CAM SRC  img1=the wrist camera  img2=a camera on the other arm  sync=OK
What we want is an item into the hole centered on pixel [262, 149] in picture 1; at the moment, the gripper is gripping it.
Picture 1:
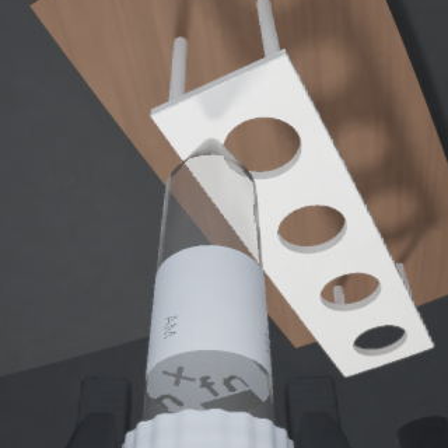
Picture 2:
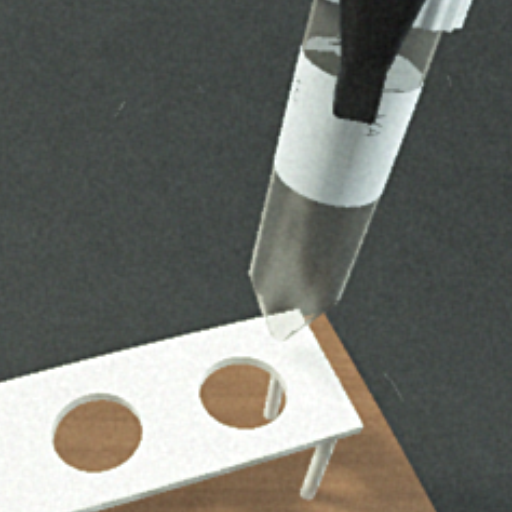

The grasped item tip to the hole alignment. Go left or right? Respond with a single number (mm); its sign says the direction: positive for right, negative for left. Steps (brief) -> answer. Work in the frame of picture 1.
Leading end at x=211, y=146, hole at x=262, y=149
Gap along the axis ≈ 8.3 mm
Pushed straight in, it lands at x=211, y=130
Its miss has a component of 49.7 px left
Scale that way ≈ 3.2 px/mm
Offset = 49.7 / 3.2 = 15.5 mm
So: 15.5
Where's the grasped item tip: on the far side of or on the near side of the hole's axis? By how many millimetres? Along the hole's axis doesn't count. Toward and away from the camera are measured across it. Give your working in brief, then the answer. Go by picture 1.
Picture 1: leading end at x=211, y=146, hole at x=262, y=149
Picture 2: leading end at x=279, y=333, hole at x=243, y=391
Let g be the gap along the axis, d the offset away from picture 1's camera, and s the offset to the right in picture 1
s ≈ -15.6 mm
In picture 1 it looks -2.6 mm out along the axis: 0.62 g + 0.78 d + 0.05 s = -2.6
In picture 2 it looks 8.0 mm across the axis (right is positive): -1.0 d + 0.06 s = 8.0
Solving: g = 8.3 mm, d = -8.9 mm
So: 8.9 mm to the near side
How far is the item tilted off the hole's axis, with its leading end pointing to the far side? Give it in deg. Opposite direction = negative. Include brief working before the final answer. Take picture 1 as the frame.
If it were straight, the item would be seen about 38° from end-on
It's seen about 34° from end-on
Its tail end leans 38 - 34 = 4° to the near side, so its leading end points to the far side
So: 4
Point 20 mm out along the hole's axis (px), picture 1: x=267, y=191
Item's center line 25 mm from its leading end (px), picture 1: x=210, y=199
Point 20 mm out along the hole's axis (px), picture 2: x=249, y=346
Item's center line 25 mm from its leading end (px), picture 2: x=299, y=270
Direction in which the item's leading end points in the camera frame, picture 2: [-0.17, 0.55, 0.82]
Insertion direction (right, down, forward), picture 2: [-0.09, 0.55, 0.83]
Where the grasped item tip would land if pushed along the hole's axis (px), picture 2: x=276, y=351
